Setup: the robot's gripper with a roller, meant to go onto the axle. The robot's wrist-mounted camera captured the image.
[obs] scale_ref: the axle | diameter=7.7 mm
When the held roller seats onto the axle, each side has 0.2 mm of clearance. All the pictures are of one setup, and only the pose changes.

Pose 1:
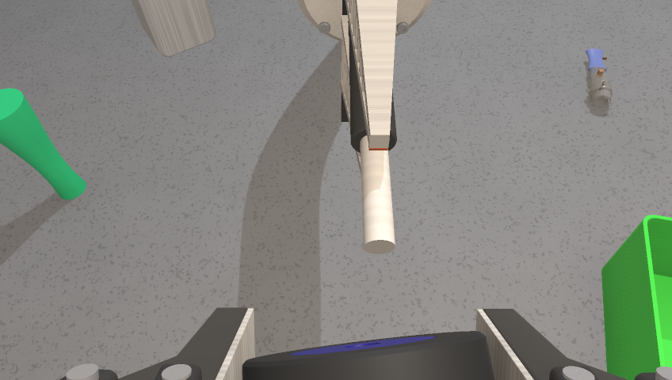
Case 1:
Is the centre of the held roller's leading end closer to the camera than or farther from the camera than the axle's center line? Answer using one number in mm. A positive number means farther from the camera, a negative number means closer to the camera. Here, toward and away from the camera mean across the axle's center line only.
+1
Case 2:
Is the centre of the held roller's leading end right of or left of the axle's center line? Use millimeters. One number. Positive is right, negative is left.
-5
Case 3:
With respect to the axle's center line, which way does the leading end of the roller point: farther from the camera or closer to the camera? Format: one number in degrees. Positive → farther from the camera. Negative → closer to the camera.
-17
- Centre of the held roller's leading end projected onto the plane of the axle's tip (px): (360, 250)
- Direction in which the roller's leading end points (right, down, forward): [-0.12, -0.95, 0.29]
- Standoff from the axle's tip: 23 mm

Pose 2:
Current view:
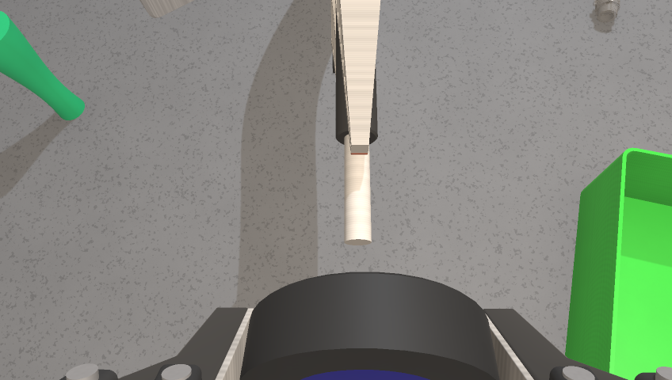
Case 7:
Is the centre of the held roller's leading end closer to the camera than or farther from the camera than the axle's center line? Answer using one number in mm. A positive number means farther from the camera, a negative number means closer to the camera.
-21
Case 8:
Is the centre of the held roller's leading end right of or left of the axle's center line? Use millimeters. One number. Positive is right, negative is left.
+2
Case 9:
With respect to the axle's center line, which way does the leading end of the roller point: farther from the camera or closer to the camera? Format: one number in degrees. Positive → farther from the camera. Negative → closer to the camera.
+21
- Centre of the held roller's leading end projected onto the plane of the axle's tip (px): (365, 222)
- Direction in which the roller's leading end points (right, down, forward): [0.04, -0.76, 0.65]
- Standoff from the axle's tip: 24 mm

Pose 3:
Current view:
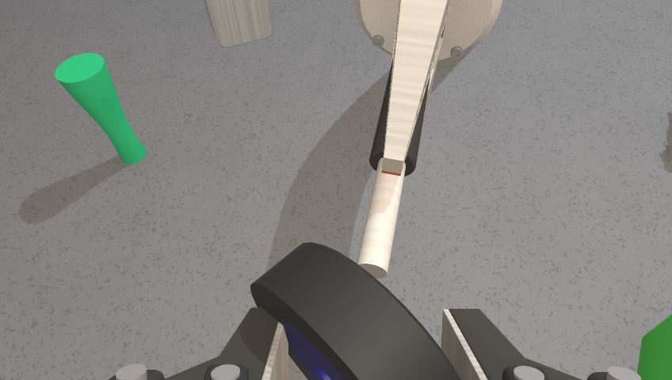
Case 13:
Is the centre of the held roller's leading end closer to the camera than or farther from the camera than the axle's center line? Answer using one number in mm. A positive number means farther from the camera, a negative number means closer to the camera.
0
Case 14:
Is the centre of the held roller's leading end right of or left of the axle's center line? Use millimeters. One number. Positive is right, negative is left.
+4
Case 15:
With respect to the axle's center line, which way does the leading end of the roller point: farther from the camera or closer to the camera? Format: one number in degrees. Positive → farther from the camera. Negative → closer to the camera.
+1
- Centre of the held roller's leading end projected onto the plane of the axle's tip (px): (386, 274)
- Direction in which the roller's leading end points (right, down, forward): [0.72, -0.56, 0.40]
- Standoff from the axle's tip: 14 mm

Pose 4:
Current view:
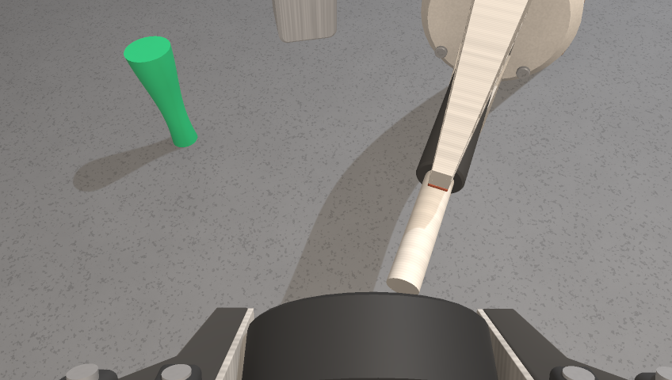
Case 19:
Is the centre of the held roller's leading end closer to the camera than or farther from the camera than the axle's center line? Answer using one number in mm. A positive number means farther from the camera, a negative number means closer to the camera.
+4
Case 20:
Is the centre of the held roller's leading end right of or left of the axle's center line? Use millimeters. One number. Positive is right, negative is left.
-4
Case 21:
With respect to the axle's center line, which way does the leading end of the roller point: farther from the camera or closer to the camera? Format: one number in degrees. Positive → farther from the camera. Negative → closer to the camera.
-1
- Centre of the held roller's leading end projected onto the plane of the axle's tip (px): (383, 286)
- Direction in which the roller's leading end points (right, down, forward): [0.01, -0.83, 0.55]
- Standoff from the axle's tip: 12 mm

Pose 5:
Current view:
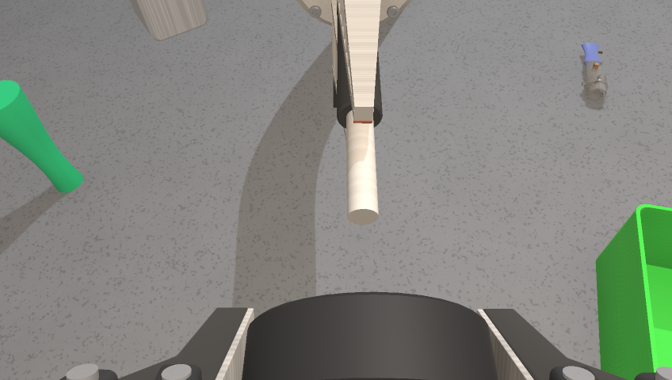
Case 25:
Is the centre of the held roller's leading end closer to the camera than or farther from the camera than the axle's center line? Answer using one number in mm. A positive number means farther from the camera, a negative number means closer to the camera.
+5
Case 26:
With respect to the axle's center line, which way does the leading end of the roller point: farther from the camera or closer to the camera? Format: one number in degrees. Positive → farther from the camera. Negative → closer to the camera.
0
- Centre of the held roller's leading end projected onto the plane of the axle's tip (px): (362, 226)
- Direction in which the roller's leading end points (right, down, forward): [0.01, -0.83, 0.55]
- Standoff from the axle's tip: 27 mm

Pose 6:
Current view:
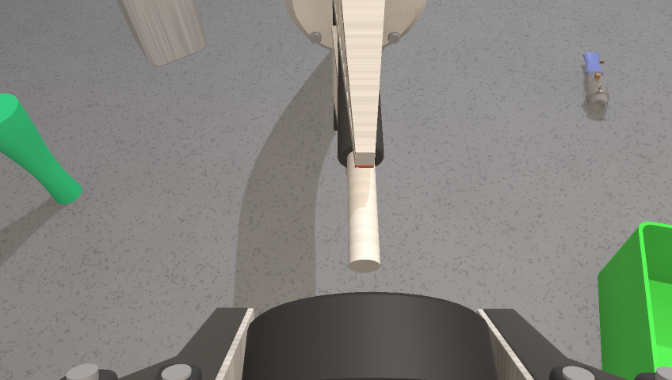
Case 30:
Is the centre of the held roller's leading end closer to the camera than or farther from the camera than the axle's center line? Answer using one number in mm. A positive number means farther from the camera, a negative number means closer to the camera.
0
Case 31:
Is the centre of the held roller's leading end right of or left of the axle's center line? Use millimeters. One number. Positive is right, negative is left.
0
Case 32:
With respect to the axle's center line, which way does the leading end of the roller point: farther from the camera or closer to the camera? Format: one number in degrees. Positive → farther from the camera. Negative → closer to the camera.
0
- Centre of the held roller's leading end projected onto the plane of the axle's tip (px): (364, 266)
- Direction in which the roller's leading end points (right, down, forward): [0.01, -0.83, 0.55]
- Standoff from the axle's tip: 16 mm

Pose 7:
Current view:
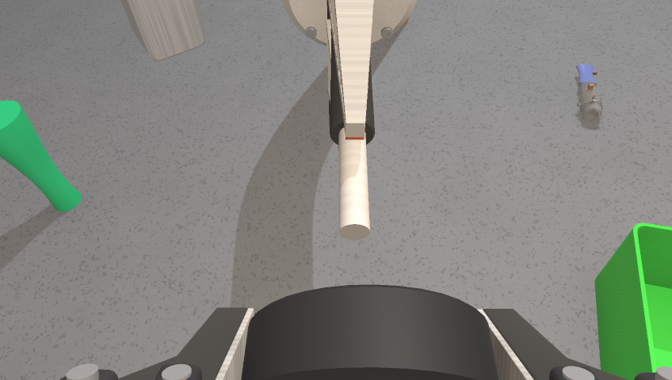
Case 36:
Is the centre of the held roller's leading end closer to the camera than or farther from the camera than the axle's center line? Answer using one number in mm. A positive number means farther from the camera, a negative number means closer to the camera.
+3
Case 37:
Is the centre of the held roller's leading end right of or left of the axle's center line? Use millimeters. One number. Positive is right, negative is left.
+2
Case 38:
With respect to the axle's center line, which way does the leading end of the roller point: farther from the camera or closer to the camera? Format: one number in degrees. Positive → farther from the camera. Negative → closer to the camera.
0
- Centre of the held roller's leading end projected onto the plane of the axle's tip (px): (363, 239)
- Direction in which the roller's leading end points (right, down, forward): [0.02, -0.81, 0.59]
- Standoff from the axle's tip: 23 mm

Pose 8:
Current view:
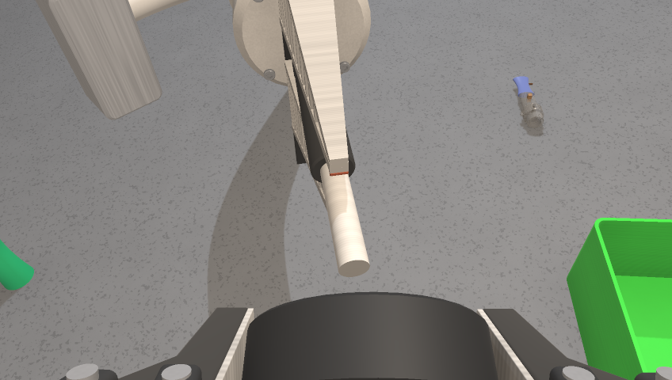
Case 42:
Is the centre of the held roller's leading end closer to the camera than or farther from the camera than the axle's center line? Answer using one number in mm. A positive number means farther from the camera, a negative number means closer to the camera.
+1
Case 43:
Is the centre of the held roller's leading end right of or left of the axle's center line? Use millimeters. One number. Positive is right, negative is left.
0
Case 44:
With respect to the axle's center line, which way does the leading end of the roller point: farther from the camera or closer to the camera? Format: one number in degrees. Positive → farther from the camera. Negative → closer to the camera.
-6
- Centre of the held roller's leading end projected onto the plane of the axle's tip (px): (353, 271)
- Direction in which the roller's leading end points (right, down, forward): [0.01, -0.83, 0.55]
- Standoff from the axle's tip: 16 mm
